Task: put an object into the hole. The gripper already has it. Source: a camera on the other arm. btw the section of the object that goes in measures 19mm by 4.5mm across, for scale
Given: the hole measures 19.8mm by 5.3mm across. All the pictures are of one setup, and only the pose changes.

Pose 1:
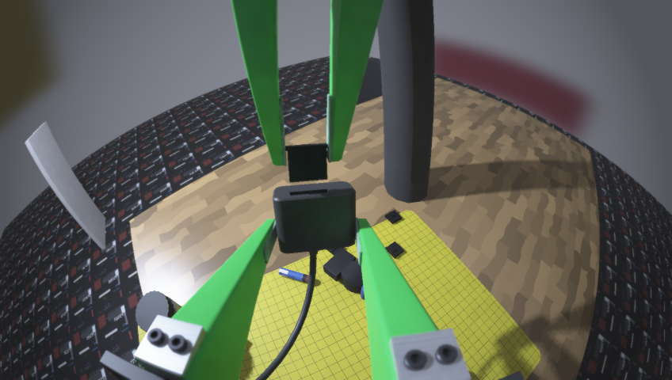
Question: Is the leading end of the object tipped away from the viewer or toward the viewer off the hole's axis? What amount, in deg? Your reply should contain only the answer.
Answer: 0 deg
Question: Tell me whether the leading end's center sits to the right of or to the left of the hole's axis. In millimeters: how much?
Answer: 0.0 mm
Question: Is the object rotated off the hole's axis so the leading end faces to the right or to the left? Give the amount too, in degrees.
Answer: 0 deg
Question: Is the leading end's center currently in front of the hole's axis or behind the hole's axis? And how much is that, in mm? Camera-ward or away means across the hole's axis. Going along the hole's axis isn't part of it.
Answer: 0.0 mm
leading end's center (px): [308, 179]

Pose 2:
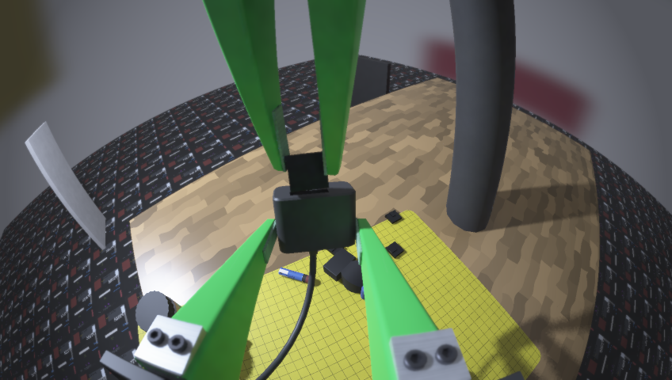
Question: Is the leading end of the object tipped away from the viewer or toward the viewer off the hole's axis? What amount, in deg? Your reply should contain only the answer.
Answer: toward, 7 deg
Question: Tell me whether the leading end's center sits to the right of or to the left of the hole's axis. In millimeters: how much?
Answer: right, 0.4 mm
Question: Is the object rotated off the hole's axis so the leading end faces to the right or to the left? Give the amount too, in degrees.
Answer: right, 3 deg
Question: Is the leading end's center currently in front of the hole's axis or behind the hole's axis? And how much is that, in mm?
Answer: in front, 3.7 mm
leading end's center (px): [309, 189]

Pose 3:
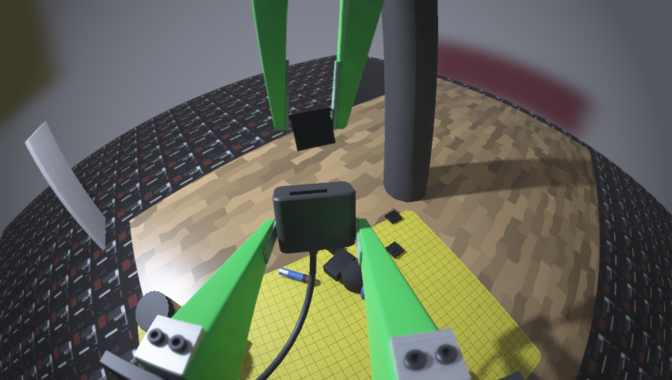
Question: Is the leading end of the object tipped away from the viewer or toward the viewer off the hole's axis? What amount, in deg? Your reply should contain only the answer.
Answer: away, 1 deg
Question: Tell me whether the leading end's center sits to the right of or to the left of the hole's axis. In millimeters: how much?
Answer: right, 4.7 mm
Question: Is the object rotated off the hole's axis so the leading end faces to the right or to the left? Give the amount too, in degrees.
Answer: right, 9 deg
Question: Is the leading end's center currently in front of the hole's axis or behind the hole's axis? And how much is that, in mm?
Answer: behind, 1.0 mm
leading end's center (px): [316, 146]

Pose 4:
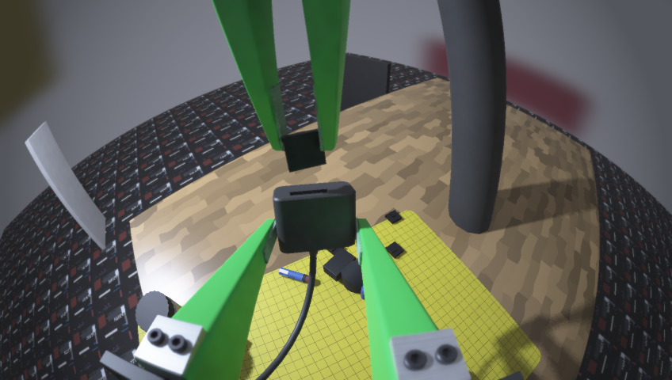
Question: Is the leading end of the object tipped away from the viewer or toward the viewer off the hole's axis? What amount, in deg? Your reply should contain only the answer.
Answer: away, 6 deg
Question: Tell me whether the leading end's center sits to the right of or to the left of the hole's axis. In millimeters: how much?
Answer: left, 0.1 mm
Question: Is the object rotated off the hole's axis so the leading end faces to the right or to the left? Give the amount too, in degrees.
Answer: right, 7 deg
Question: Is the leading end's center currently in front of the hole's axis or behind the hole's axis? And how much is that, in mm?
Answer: behind, 1.9 mm
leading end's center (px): [307, 167]

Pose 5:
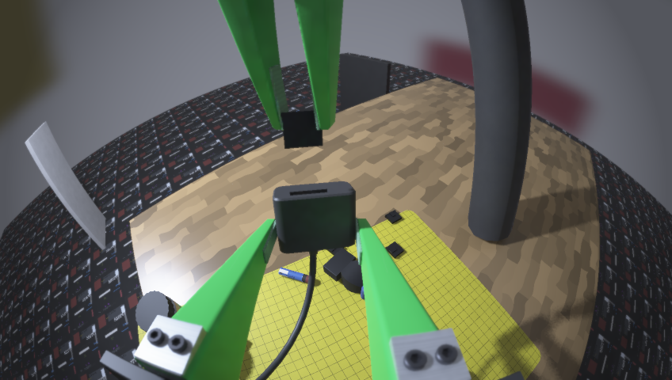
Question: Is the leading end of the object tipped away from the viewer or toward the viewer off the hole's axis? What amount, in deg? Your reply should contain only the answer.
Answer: toward, 2 deg
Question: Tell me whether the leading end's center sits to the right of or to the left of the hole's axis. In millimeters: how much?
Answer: left, 1.5 mm
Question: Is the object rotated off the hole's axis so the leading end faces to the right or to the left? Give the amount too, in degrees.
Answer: right, 1 deg
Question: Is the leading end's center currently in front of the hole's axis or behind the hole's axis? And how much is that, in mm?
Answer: behind, 2.9 mm
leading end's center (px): [303, 146]
